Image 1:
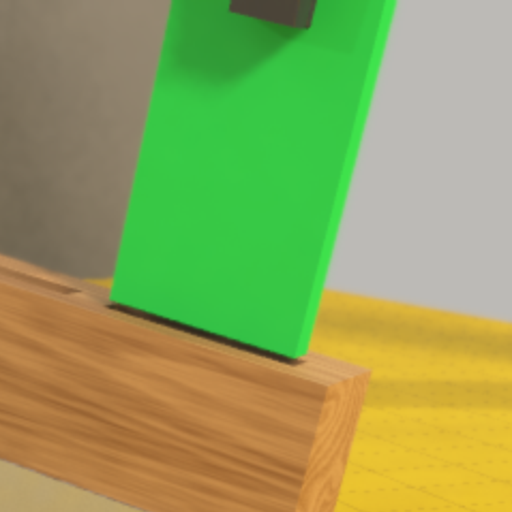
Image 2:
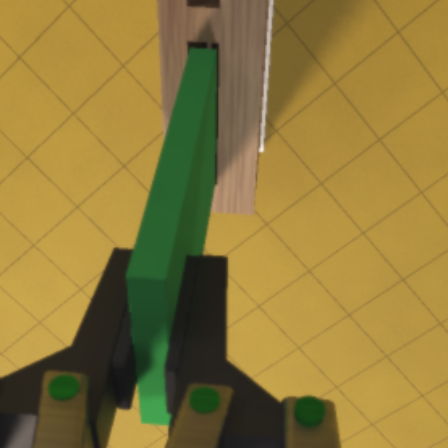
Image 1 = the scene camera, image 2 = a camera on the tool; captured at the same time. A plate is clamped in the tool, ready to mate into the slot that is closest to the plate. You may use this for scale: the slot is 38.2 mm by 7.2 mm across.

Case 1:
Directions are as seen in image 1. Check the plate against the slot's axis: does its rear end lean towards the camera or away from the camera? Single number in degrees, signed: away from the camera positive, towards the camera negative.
-0.3

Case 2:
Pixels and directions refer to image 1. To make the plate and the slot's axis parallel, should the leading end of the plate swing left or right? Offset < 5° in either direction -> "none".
none

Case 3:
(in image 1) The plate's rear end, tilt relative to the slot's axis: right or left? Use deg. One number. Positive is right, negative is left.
0.1
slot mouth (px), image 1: (203, 333)
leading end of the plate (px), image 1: (206, 327)
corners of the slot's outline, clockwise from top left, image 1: (101, 306), (119, 302), (308, 362), (293, 366)
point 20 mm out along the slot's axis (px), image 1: (229, 222)
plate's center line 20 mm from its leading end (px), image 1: (232, 216)
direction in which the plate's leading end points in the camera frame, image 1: [-0.21, 0.90, 0.38]
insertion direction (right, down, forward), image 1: [-0.21, 0.91, 0.37]
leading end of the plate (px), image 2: (203, 121)
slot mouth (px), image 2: (203, 118)
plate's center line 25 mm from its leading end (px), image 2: (190, 183)
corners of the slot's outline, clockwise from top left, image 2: (187, 41), (219, 43), (217, 185), (189, 183)
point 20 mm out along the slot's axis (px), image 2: (193, 165)
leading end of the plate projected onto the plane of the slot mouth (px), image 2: (204, 119)
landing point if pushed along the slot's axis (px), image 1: (204, 334)
